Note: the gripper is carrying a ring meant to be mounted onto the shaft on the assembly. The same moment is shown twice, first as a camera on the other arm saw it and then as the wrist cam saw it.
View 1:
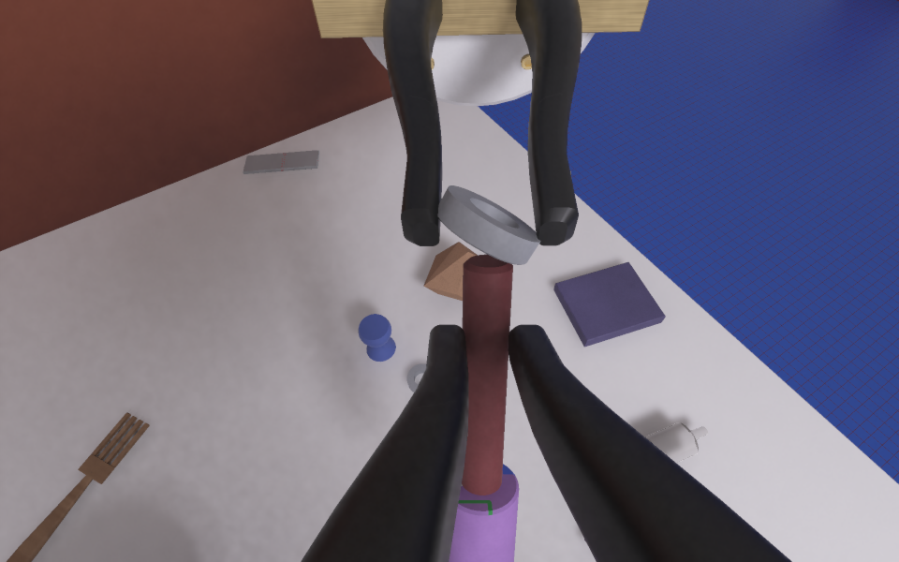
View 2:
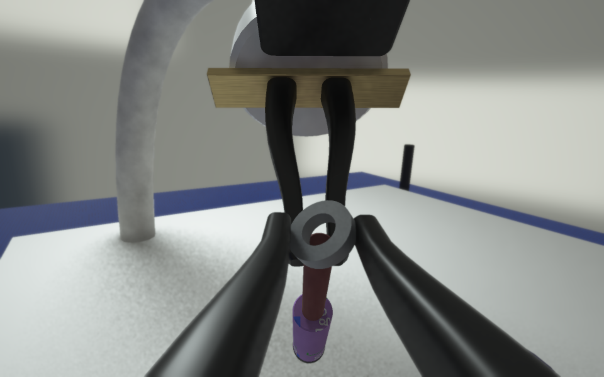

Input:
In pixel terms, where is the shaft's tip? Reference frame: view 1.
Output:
[488, 260]
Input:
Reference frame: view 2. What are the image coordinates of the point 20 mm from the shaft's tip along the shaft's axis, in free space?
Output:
[324, 202]
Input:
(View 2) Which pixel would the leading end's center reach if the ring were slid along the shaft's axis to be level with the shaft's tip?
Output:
[324, 246]
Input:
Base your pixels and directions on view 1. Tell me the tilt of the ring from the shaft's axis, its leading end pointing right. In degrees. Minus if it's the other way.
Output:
-28
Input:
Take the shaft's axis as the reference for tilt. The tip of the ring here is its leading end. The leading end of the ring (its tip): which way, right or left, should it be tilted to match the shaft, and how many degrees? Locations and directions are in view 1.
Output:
Right, 28°
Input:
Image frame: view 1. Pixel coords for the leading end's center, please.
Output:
[481, 236]
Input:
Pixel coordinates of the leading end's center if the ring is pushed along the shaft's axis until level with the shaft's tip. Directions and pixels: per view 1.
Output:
[480, 259]
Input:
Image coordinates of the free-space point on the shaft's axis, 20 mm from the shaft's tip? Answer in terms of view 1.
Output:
[491, 150]
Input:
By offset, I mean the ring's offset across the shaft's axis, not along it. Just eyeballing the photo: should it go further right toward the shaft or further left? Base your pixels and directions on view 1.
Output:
It should go further right.
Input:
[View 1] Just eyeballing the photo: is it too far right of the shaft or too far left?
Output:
It's too far left.
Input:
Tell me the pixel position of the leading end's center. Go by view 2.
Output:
[325, 237]
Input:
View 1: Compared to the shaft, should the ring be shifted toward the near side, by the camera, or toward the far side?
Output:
Toward the near side, 0.6 mm.
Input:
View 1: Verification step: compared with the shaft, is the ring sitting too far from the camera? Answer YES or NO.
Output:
YES
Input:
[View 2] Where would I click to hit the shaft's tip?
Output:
[320, 244]
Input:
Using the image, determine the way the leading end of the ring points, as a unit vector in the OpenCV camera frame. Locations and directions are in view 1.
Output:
[-0.47, 0.81, 0.34]
